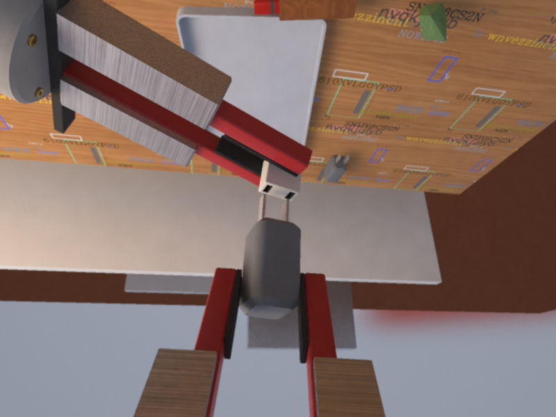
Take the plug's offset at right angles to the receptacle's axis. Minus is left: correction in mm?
1.7 mm

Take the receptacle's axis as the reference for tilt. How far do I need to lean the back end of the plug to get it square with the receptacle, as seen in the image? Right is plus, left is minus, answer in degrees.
-4°

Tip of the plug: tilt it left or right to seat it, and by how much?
Right by 4°

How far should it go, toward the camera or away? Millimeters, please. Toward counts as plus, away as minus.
+1.8 mm

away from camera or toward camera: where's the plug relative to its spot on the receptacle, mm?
away from camera, 1.8 mm

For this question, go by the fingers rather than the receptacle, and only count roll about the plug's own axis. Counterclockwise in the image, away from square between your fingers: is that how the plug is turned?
No

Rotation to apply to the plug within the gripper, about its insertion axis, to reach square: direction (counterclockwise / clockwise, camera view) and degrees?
counterclockwise, 18°
